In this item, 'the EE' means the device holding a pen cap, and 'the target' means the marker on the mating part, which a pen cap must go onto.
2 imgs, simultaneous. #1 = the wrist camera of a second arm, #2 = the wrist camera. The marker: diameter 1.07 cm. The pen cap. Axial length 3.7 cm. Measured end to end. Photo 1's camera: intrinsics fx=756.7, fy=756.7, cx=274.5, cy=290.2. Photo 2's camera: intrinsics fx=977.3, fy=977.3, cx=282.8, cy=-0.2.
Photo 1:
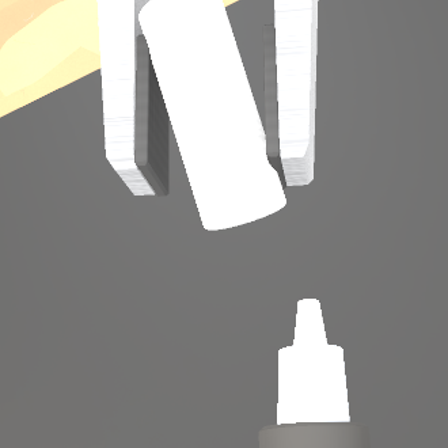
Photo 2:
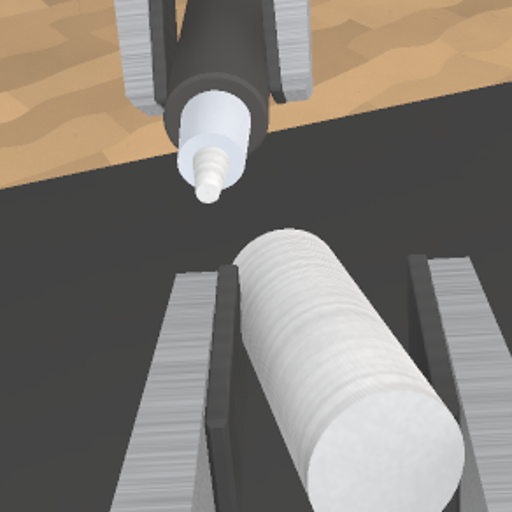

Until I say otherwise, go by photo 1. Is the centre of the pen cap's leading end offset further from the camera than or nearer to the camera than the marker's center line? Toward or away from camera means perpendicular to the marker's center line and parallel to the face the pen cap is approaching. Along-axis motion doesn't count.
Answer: Further
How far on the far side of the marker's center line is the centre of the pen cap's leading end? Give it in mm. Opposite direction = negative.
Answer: 3.8
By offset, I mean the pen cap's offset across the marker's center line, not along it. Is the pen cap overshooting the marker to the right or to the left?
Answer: left
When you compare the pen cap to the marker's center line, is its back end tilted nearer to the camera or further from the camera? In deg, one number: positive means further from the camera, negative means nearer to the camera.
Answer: -12
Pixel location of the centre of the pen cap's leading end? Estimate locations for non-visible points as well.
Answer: (245, 216)
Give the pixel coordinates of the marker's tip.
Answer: (308, 301)
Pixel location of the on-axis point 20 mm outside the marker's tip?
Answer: (303, 181)
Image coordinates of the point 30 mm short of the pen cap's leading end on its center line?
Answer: (191, 45)
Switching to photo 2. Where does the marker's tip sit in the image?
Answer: (207, 193)
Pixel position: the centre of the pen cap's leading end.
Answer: (282, 283)
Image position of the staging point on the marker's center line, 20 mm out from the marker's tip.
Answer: (196, 293)
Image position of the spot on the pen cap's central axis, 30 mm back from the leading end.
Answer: (362, 424)
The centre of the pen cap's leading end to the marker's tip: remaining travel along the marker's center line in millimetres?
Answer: 15.7 mm
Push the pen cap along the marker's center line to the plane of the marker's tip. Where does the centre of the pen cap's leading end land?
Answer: (282, 207)
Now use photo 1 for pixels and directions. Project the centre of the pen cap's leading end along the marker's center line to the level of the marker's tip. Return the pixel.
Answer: (247, 309)
